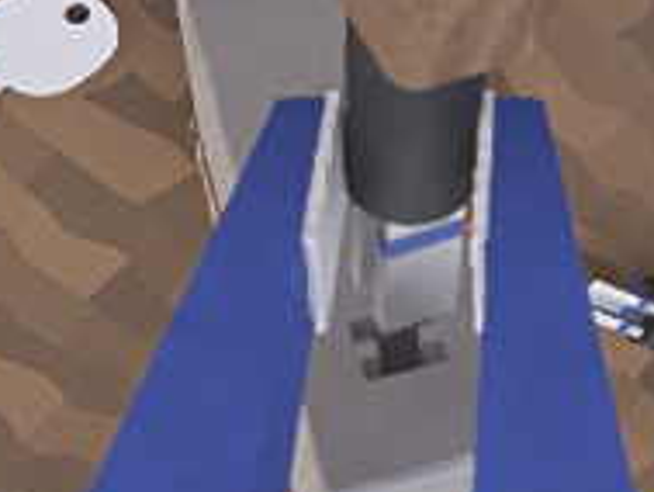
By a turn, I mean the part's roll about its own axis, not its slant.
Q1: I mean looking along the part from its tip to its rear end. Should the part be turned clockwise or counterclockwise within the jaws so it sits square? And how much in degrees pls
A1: Counterclockwise, 28 degrees
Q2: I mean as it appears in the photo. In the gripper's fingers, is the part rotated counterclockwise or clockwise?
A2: Counterclockwise
